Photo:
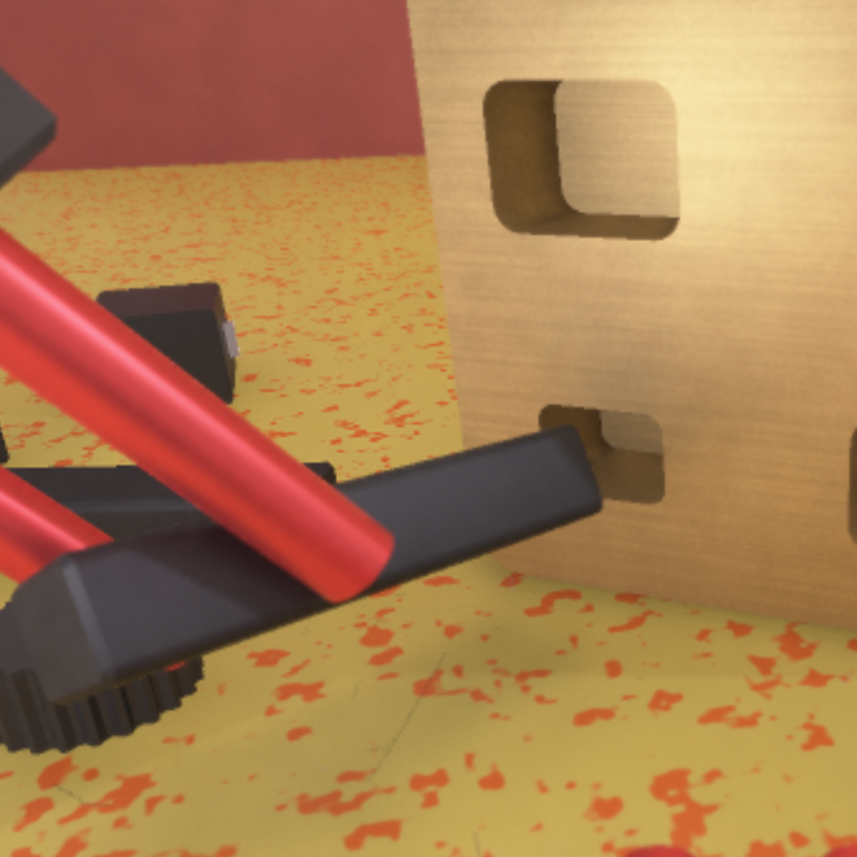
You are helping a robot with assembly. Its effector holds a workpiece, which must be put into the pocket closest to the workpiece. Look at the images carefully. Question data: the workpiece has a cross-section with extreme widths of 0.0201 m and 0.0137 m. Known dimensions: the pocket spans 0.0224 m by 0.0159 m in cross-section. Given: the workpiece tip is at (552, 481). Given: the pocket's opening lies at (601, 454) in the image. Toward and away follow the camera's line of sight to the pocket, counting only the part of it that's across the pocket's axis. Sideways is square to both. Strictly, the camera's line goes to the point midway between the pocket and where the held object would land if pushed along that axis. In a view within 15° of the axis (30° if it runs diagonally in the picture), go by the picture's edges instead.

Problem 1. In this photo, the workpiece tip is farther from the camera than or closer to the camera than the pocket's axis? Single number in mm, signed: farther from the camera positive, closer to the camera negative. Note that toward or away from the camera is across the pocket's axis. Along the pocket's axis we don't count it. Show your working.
Tip at (552, 481), pocket at (601, 454)
Gap along the axis ≈ 17.1 mm
Pushed straight in, it lands at (604, 442)
Its miss has a component of 9.8 px closer to the camera
Scale that way ≈ 5.05 px/mm
Offset = 9.8 / 5.05 = 1.9 mm
Answer: -1.9
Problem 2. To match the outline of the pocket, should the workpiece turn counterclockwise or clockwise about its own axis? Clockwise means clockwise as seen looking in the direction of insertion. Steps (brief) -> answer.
Across its tip, its midline runs from (539, 444) to (566, 519)
Matched to the pocket, that would run from (551, 443) to (553, 519)
So it's rolled about 28° counterclockwise
Answer: clockwise
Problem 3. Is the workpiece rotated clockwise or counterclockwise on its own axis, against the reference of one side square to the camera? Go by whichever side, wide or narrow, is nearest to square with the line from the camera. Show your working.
Across its tip, its midline runs from (539, 444) to (566, 519)
Square to the camera, that would run from (540, 443) to (564, 519)
So it's rolled about 4° counterclockwise
Answer: counterclockwise
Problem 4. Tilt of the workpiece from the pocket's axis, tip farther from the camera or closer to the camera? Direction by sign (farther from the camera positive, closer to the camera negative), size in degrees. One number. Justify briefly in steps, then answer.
If it were straight, the workpiece would be seen about 38° from end-on
It's seen about 50° from end-on
Its tail end leans 50 - 38 = 12° farther from the camera, so its tip points closer to the camera
Answer: -12
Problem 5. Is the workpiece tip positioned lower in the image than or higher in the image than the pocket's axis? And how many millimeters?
1.3 mm higher
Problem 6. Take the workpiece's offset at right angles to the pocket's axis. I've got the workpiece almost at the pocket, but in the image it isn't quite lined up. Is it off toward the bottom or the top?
top
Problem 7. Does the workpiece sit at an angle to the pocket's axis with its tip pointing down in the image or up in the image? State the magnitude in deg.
16 degrees down
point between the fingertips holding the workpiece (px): (272, 605)
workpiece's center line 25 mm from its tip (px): (409, 526)
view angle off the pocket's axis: 35 degrees
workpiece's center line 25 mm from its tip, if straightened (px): (457, 554)
